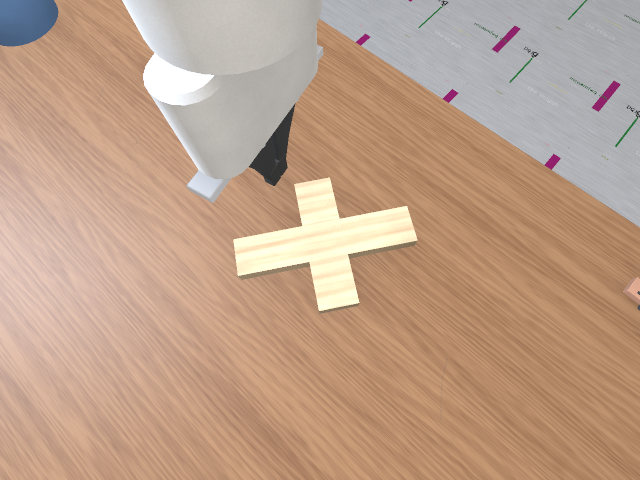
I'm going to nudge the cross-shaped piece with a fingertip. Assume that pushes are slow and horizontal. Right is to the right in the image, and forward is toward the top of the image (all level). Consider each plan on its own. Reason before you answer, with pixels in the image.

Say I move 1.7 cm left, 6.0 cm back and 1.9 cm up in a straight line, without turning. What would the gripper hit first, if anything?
Path of the gripper's tip: (276, 174) to (240, 245)
Height above the table: 0.5 cm to 2.5 cm
Nothing is in the way.
Answer: Nothing

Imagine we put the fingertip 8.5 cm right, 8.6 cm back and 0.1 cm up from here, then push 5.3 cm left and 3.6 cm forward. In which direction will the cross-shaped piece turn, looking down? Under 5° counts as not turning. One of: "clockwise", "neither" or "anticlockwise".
Center of mass: (324, 242)
Path: (405, 292) to (321, 239)
The line of the push goes through the center of mass.
That leaves almost no lever to turn it.
Answer: neither

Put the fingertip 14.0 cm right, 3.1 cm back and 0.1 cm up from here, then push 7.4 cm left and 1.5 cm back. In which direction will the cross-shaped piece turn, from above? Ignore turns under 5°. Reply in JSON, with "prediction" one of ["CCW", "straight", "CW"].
Center of mass: (324, 242)
Path: (482, 211) to (373, 232)
The line of the push goes through the center of mass.
That leaves almost no lever to turn it.
Answer: {"prediction": "straight"}
